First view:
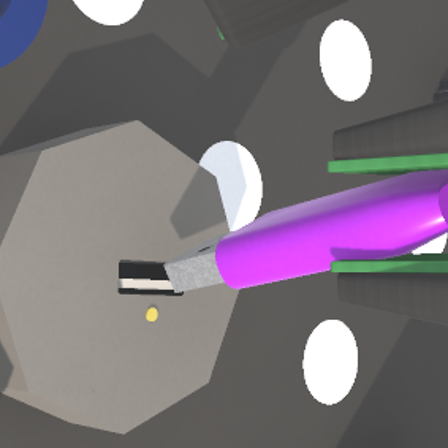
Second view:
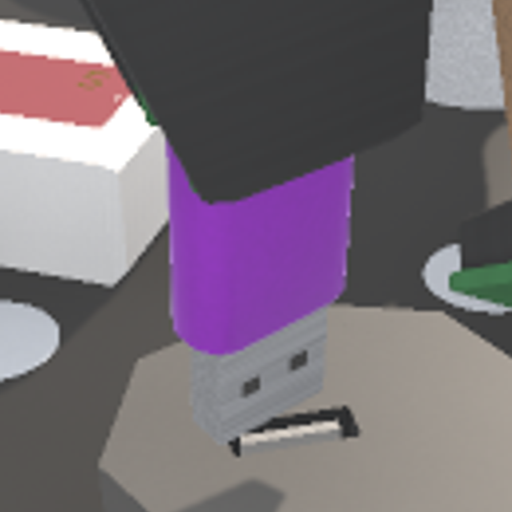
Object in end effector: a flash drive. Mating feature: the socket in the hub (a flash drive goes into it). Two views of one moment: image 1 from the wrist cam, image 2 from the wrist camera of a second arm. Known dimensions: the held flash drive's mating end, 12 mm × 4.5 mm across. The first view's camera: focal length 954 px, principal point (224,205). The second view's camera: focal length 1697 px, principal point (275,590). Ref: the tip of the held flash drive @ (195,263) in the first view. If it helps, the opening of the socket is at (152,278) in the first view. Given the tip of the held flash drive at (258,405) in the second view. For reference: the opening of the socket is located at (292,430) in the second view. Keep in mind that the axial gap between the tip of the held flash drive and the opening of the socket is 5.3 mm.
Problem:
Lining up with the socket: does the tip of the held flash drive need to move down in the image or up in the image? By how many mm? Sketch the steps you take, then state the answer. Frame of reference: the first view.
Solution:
Tip at (195,263), socket at (152,278)
Gap along the axis ≈ 5.3 mm
Pushed straight in, it lands at (172,263)
Its miss has a component of 14.8 px up in the image
Scale that way ≈ 6.75 px/mm
Offset = 14.8 / 6.75 = 2.2 mm
Answer: 2.2 mm down
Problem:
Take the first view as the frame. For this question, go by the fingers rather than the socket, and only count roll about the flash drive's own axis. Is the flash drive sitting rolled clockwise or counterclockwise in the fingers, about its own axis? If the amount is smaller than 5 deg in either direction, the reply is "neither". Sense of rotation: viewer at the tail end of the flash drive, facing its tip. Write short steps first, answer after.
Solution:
Across its tip, its midline runs from (189,249) to (201,277)
Square in the fingers, that would run from (193,248) to (197,279)
So it's rolled about 19° counterclockwise
Answer: Counterclockwise
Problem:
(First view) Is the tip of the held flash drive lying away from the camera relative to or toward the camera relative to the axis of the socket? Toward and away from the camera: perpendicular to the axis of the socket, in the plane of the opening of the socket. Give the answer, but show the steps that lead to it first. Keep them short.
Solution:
The first view: tip at (195,263), socket at (152,278)
The second view: tip at (258,405), socket at (292,430)
Let g be the gap along the axis, d the offset away from the first view's camera, and s the offset downward in the first view
s ≈ -2.2 mm
In the first view it looks 6.2 mm out along the axis: 0.63 g + 0.78 d + 0.01 s = 6.2
In the second view it looks 2.4 mm out along the axis: 0.8 g - 0.16 d + 0.58 s = 2.4
Solving: g = 5.3 mm, d = 3.7 mm
Answer: Away
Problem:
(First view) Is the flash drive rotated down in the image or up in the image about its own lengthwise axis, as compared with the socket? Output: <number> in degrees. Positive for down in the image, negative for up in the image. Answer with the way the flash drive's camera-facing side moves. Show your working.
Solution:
Across its tip, its midline runs from (189,249) to (201,277)
Matched to the socket, that would run from (194,248) to (196,279)
So it's rolled about 25° down in the image
Answer: 25
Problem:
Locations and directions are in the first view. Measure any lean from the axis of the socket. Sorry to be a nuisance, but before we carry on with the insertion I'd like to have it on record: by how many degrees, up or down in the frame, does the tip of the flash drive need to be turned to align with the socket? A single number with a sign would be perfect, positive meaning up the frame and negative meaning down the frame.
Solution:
+9°
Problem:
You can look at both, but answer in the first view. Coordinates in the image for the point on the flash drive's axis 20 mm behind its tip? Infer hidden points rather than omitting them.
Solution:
(296,239)
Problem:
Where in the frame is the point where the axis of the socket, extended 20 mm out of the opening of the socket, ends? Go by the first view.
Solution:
(248,280)
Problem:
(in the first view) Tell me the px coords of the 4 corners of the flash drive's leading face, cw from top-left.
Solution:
(162,264), (215,235), (227,262), (174,293)
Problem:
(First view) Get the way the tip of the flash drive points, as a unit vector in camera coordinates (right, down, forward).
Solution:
[-0.68, 0.21, 0.70]
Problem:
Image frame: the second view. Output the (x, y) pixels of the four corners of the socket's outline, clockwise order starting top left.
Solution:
(222,426), (348,405), (362,435), (233,457)
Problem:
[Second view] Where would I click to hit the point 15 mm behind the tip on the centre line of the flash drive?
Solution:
(260,279)
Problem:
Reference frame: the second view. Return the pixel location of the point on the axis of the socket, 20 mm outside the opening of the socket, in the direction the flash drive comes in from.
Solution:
(288,246)
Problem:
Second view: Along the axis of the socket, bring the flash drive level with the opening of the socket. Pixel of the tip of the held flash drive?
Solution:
(259,451)
